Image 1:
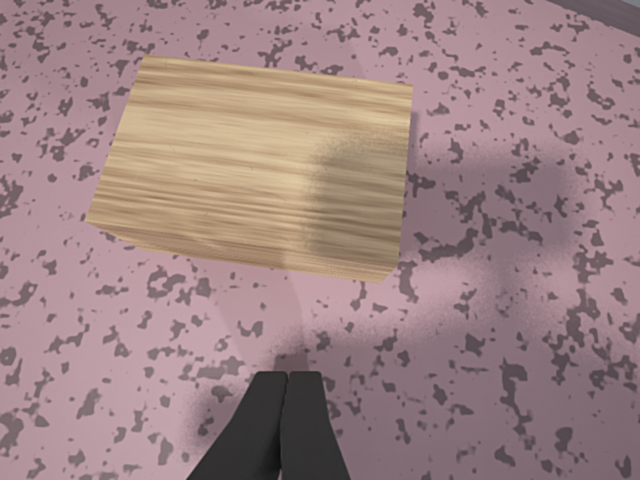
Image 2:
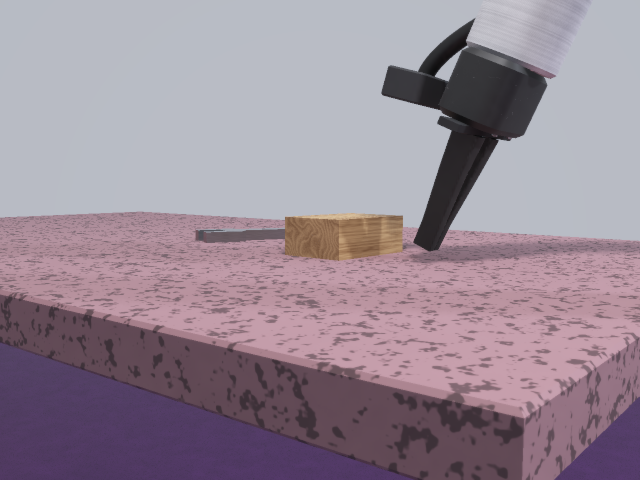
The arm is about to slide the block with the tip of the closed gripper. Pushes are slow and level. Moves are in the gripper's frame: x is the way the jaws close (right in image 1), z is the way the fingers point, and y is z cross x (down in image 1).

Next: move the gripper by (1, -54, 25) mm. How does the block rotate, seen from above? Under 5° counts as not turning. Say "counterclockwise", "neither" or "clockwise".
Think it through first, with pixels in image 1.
The push goes from (288, 396) to (295, 204).
In image 1, it goes mostly up.
The center of mass is at (266, 173). Projected to the push's height, it's at (269, 181).
The push's line passes right of the center of mass.
Pushing up, right of the center of mass, turns it counterclockwise.
Answer: counterclockwise
